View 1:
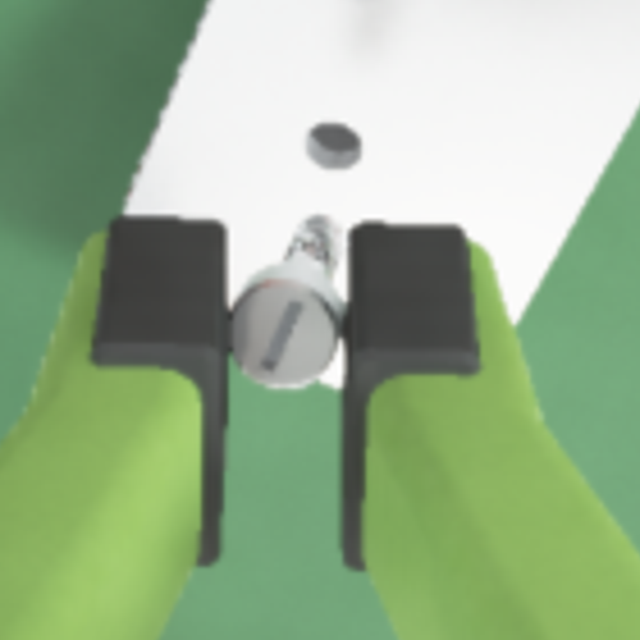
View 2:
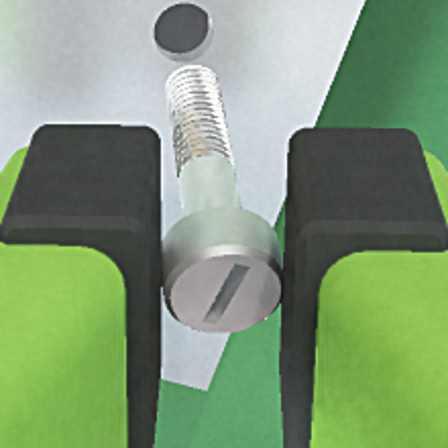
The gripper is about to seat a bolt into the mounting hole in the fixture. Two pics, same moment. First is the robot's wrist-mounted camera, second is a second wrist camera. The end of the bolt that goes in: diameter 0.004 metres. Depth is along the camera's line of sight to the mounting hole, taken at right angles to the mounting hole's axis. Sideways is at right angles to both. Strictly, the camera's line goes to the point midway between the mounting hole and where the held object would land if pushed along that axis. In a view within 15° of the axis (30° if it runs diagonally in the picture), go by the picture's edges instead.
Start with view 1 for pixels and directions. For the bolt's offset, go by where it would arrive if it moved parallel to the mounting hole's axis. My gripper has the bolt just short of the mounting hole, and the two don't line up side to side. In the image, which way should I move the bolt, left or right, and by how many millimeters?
Left, 0.7 mm

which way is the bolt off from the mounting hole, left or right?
right

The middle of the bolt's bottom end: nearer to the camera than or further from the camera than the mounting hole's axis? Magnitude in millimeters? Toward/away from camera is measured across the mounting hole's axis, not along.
0.7 mm nearer

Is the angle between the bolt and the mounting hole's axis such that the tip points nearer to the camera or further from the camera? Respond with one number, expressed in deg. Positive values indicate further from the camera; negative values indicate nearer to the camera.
+19
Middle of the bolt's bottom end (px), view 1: (320, 238)
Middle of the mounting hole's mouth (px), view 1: (333, 146)
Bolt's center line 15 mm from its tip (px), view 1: (294, 303)
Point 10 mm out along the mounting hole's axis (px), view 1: (314, 221)
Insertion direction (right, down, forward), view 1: [0.17, -0.52, 0.84]
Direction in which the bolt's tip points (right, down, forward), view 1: [0.14, -0.21, 0.97]
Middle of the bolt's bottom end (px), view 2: (192, 85)
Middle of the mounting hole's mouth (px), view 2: (183, 33)
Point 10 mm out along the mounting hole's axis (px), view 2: (198, 67)
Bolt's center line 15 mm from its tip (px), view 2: (214, 224)
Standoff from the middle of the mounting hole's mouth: 12.7 mm
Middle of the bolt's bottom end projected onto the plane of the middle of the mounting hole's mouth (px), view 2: (173, 40)
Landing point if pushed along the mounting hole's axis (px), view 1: (343, 141)

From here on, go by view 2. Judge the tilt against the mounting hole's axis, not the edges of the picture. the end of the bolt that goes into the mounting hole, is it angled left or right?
right

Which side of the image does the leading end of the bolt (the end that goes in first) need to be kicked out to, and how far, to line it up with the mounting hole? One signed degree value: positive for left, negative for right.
8°
